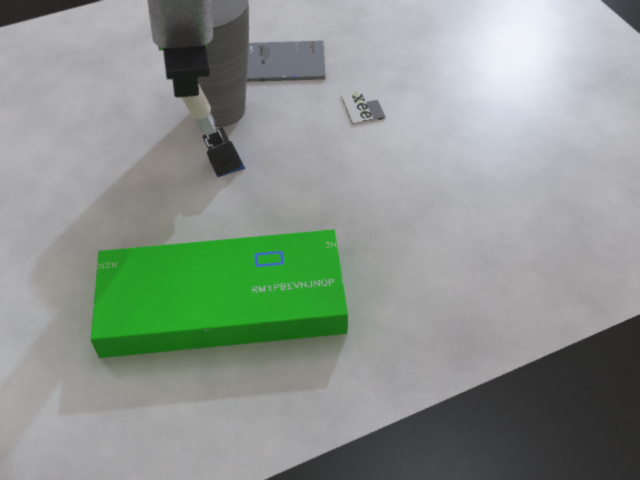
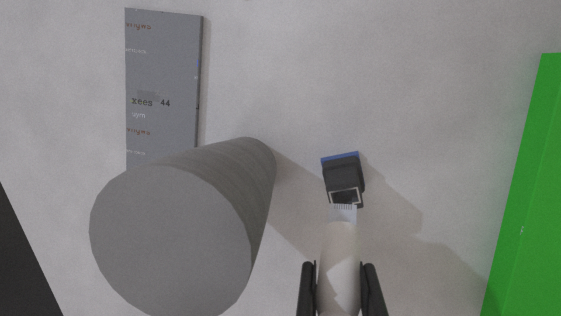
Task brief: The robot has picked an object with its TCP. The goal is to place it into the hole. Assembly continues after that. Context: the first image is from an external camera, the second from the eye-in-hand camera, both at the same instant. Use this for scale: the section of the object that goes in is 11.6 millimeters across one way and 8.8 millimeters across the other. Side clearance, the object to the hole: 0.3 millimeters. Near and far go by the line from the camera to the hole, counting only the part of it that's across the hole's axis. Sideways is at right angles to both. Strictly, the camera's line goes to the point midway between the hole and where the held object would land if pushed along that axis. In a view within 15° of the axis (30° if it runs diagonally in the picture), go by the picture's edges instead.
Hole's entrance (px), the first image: [215, 138]
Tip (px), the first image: [210, 128]
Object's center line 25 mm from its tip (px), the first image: [195, 100]
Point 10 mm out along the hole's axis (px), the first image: [211, 128]
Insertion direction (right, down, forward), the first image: [0.18, 0.55, 0.81]
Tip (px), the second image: [343, 209]
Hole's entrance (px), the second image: [344, 197]
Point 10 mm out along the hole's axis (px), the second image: [345, 209]
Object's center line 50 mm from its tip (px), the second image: [337, 306]
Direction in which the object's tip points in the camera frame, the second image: [0.19, -0.49, 0.85]
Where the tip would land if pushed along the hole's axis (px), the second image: [342, 198]
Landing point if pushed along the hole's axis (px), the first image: [214, 137]
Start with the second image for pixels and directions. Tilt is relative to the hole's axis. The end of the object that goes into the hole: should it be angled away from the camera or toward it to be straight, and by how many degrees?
Away from the camera, 4°
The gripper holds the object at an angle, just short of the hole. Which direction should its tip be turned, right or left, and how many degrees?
Left, 4 degrees
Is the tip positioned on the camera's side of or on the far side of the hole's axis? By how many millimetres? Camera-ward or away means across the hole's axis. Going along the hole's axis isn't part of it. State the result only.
Far side, 0.5 mm
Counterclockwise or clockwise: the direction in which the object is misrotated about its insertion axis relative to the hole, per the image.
clockwise
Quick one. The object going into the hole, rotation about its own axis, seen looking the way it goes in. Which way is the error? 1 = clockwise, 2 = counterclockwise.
1
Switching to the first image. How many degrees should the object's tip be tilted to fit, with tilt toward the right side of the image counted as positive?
-4°
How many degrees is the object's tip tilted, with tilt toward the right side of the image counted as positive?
4°
